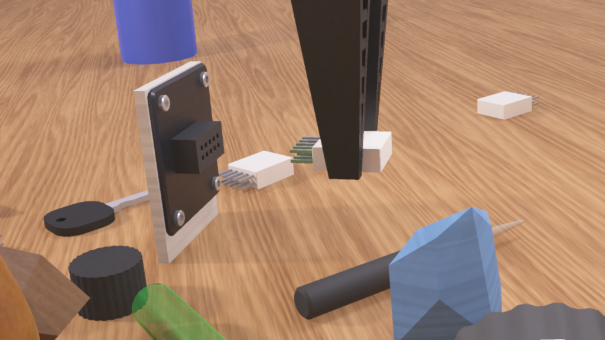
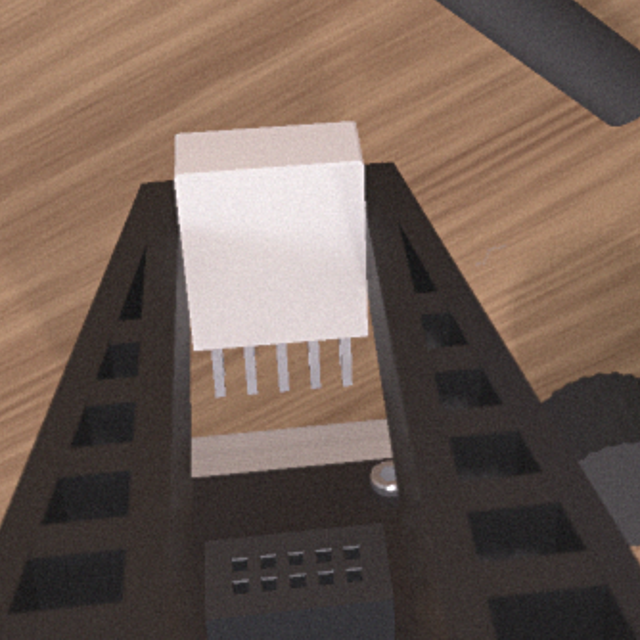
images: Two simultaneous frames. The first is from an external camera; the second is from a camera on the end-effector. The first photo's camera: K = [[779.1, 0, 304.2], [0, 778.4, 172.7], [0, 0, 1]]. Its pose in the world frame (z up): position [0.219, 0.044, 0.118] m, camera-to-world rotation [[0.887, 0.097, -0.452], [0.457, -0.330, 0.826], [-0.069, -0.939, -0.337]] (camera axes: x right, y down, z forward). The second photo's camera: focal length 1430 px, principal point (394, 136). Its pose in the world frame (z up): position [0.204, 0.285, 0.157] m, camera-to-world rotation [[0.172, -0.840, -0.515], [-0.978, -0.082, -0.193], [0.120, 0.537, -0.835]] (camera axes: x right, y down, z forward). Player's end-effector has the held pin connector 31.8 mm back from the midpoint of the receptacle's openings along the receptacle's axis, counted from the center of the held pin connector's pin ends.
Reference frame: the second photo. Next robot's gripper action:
It's lined up and straight, so guide it straight in.
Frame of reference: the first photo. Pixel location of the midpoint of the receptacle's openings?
(210, 146)
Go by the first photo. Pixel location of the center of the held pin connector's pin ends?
(296, 149)
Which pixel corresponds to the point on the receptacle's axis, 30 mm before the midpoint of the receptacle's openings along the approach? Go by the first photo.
(292, 148)
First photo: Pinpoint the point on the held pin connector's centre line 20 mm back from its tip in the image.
(354, 150)
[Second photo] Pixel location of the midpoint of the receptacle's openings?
(297, 569)
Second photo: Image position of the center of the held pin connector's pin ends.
(283, 377)
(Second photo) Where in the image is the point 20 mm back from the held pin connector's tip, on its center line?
(273, 233)
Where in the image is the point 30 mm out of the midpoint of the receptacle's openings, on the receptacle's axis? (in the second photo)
(283, 389)
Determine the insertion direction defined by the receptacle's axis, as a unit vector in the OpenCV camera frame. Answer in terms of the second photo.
[0.02, 0.84, 0.54]
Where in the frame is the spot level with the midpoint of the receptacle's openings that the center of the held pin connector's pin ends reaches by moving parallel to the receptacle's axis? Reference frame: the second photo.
(298, 569)
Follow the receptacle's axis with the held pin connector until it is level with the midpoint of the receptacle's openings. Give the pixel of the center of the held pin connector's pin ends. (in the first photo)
(210, 147)
